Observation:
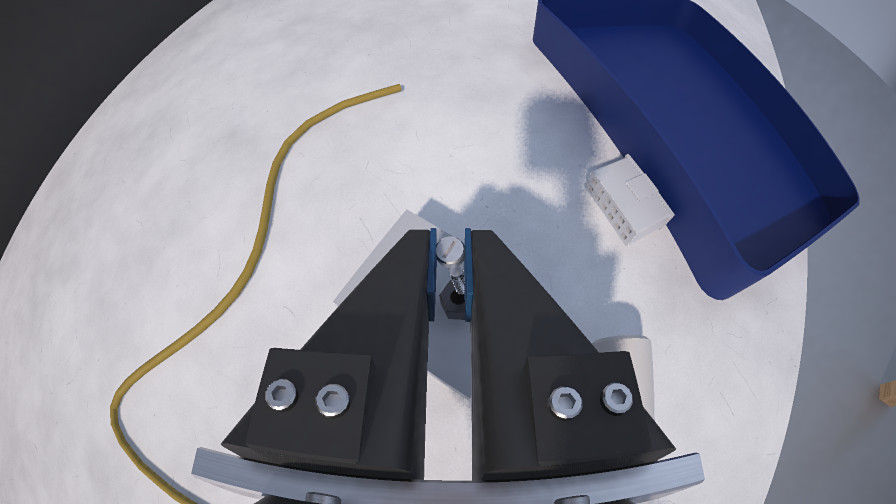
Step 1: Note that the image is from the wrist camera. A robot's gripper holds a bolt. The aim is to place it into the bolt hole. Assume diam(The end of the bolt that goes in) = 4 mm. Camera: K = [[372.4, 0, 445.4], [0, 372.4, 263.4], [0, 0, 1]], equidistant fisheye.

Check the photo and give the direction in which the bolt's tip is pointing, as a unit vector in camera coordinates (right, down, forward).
[0.14, 0.38, 0.91]
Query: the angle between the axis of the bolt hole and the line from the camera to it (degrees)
18°
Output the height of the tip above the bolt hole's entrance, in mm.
8.6 mm
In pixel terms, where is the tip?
(461, 289)
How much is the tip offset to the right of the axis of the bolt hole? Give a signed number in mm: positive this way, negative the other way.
1.1
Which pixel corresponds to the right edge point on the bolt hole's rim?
(466, 296)
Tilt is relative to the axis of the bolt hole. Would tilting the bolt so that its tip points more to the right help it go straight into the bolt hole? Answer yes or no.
no
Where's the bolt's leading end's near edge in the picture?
(461, 294)
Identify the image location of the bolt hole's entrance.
(458, 296)
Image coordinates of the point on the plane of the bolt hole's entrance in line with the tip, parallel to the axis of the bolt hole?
(461, 297)
